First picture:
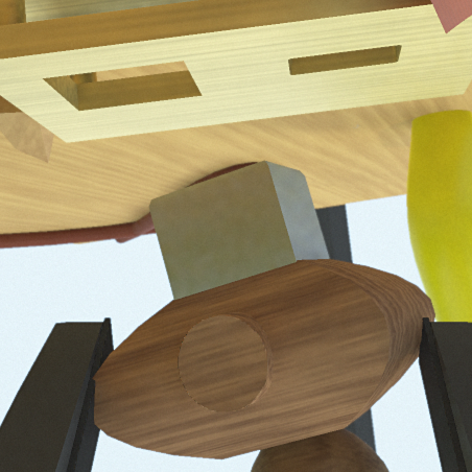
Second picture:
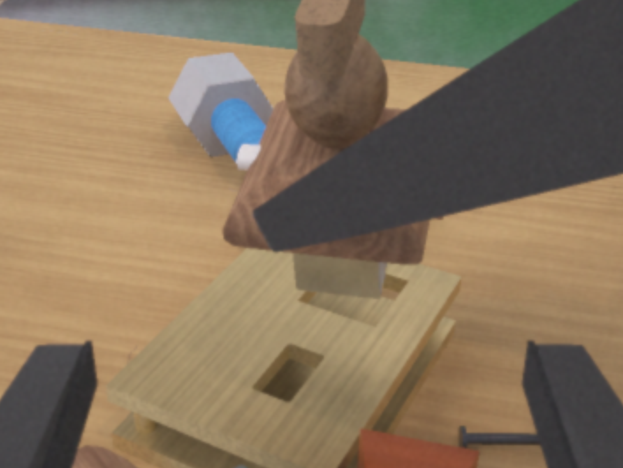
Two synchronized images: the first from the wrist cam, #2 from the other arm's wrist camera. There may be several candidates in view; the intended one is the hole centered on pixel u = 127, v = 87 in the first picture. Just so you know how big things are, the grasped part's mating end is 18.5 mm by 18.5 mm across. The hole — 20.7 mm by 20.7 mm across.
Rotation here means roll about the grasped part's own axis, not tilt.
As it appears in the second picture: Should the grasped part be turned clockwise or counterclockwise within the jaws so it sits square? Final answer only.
clockwise
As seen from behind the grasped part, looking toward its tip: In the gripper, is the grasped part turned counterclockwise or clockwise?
counterclockwise
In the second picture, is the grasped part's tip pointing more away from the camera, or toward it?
away
